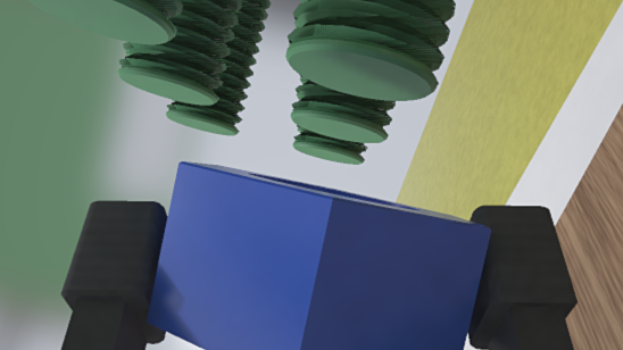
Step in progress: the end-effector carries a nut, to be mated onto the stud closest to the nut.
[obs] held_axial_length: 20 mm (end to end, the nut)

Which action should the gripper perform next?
Swing the nut's tail end 6° towards the camera, pivoting on its leading end. Move the nut 0.0052 m away from the camera. Then guide it straight on.
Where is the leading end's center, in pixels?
(333, 191)
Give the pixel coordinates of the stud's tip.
(358, 78)
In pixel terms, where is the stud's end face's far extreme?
(355, 95)
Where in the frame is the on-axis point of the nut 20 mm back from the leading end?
(304, 329)
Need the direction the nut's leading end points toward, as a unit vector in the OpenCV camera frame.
[0.21, -0.98, -0.05]
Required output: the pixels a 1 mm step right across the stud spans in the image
6.7
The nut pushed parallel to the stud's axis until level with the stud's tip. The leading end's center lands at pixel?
(362, 68)
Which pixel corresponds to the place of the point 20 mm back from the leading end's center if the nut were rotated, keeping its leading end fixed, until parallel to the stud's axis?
(301, 332)
